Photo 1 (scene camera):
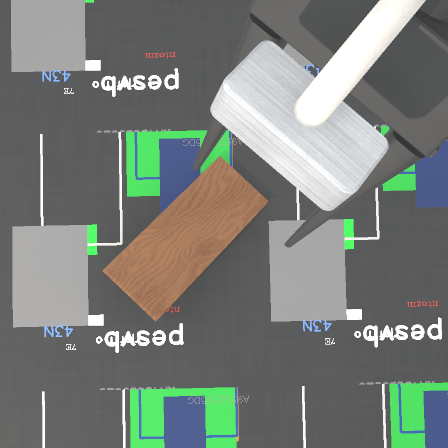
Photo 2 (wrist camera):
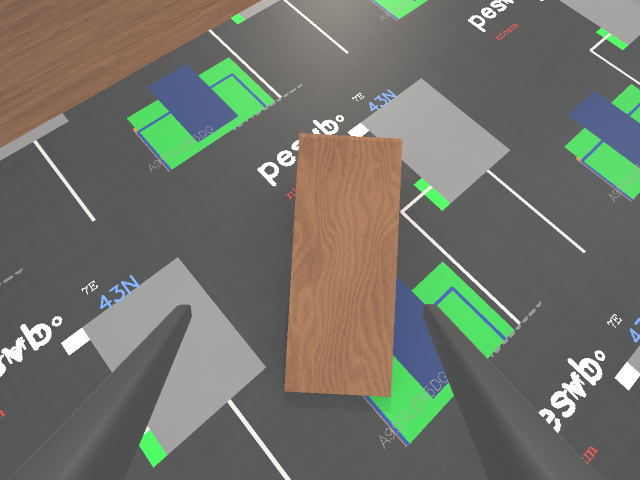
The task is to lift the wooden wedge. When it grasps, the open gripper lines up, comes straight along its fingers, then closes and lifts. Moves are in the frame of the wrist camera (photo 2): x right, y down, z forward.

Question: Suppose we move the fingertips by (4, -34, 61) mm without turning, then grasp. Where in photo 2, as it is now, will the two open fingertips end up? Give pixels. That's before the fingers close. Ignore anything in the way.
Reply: (244, 212) and (396, 213)

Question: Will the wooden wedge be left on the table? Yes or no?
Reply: Yes

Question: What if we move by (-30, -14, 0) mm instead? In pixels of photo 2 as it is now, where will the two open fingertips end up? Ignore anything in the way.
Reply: (90, 262) and (323, 263)

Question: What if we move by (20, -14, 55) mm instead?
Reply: (278, 256) and (436, 257)

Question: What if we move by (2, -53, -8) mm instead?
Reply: (189, 127) and (438, 130)

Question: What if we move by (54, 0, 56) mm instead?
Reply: (355, 288) and (511, 288)
